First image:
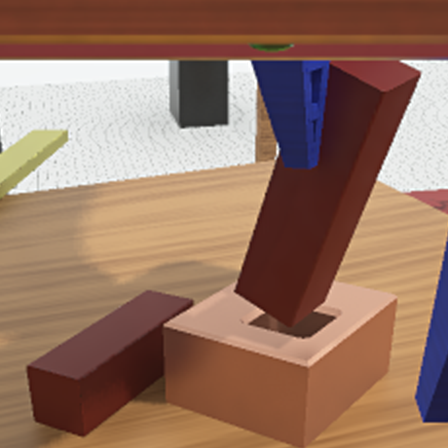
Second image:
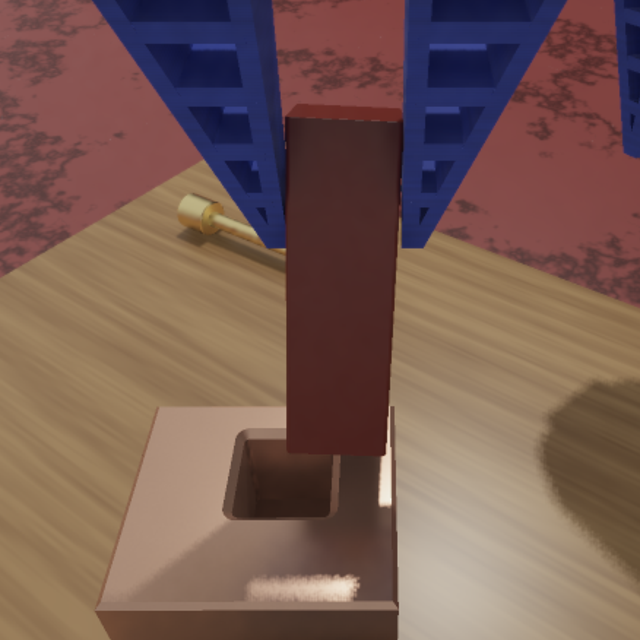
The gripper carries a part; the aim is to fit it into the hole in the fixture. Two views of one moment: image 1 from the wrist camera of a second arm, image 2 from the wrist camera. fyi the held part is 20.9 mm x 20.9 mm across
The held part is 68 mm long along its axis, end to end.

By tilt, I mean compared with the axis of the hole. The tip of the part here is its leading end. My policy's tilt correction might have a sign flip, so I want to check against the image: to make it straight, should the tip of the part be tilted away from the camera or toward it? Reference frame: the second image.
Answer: The tip should be tilted away from the camera.
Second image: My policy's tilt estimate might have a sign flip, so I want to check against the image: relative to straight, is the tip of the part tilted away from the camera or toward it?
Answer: The tip is tilted toward the camera.
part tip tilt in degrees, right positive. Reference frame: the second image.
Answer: -6
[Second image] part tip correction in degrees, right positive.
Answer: 6
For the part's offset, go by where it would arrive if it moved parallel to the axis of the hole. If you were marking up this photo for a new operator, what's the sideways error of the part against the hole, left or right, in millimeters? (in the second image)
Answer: Right, 13.1 mm
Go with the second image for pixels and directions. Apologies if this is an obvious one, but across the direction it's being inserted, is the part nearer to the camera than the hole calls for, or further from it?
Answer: further
